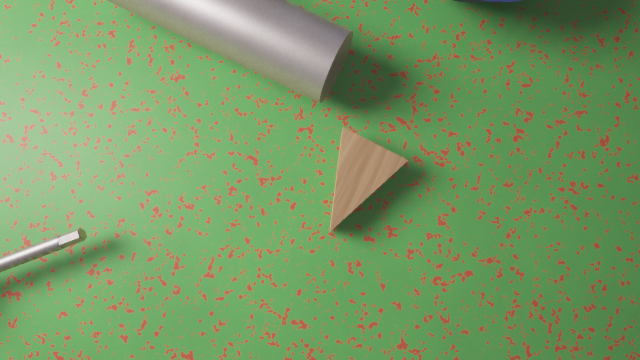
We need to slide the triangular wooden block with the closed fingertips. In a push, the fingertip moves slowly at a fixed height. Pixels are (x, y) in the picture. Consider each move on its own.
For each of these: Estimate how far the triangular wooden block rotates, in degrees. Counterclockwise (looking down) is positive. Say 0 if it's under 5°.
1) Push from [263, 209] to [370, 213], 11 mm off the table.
51
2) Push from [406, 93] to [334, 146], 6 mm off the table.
41
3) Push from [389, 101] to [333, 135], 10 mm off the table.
32
